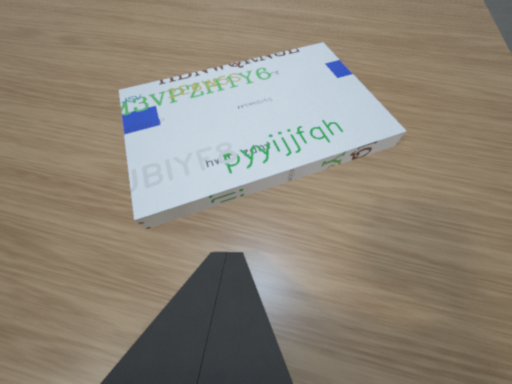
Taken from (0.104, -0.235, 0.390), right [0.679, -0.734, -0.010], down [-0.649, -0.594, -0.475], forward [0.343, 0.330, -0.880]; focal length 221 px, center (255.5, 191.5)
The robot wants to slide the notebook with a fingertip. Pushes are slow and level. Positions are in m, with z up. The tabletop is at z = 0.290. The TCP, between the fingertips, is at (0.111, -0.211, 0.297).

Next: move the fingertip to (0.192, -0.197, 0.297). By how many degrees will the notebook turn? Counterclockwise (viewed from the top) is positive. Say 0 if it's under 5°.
17

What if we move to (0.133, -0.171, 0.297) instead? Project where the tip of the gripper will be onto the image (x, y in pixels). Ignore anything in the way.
(204, 167)
